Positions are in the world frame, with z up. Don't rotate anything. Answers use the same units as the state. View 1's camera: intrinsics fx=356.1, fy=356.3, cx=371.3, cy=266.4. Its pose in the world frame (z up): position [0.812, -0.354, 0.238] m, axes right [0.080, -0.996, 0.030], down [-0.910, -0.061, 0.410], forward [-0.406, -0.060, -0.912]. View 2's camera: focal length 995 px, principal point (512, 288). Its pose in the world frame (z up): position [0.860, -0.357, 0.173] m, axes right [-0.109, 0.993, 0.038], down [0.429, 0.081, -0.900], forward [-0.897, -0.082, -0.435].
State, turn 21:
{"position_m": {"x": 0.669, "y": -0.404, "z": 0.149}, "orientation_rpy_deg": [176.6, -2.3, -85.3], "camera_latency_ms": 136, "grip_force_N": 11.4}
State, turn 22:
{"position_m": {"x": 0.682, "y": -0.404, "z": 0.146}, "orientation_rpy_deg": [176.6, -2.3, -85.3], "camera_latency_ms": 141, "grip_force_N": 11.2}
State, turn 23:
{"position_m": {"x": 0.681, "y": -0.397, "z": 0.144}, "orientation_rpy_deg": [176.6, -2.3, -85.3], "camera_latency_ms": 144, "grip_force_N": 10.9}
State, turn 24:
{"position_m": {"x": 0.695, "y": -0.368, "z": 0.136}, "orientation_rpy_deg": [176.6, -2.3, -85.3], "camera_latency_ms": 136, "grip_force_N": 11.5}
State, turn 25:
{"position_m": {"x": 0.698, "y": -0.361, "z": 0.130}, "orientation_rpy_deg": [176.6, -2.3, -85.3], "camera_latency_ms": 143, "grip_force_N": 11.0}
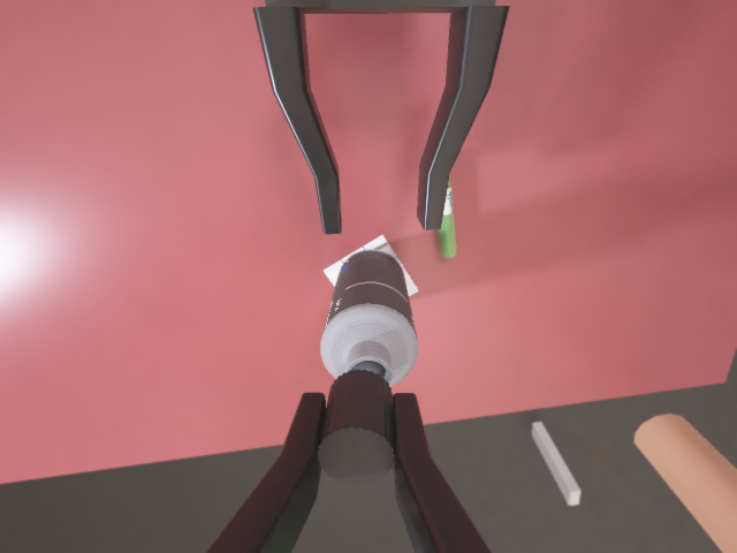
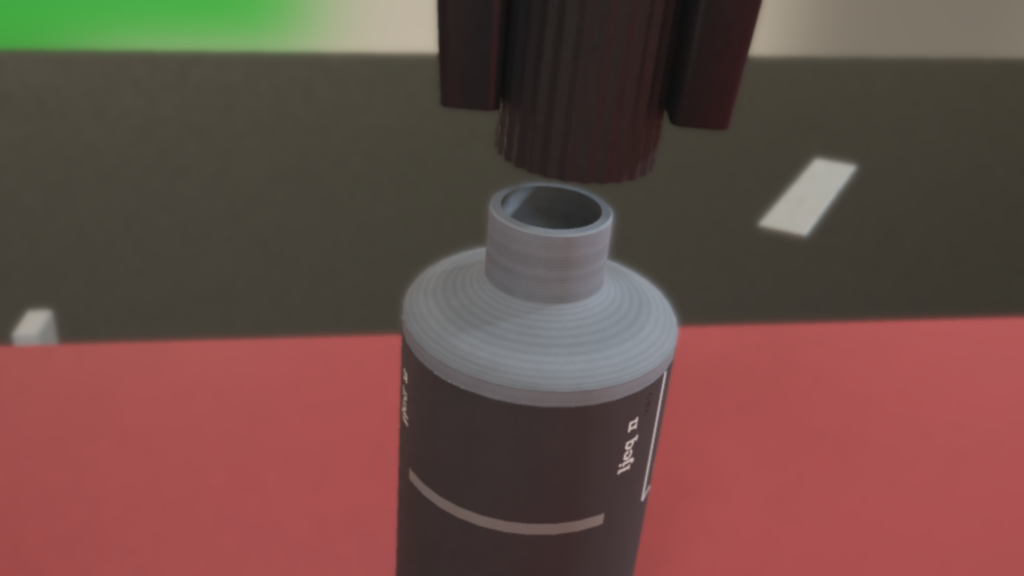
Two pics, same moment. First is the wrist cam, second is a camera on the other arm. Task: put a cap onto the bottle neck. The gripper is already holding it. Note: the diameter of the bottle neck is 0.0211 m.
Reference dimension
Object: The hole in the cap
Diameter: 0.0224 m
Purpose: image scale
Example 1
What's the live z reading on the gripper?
0.130
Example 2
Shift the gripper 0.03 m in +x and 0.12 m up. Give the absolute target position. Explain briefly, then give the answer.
Now at {"x": 0.698, "y": -0.361, "z": 0.130}
Move by {"x": 0.030, "y": 0.000, "z": 0.120}
x: 0.698 + 0.030 = 0.728
y: -0.361 + 0.000 = -0.361
z: 0.130 + 0.120 = 0.250
Answer: {"x": 0.728, "y": -0.361, "z": 0.250}
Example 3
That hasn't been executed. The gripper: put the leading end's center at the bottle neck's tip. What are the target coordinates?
{"x": 0.700, "y": -0.364, "z": 0.121}
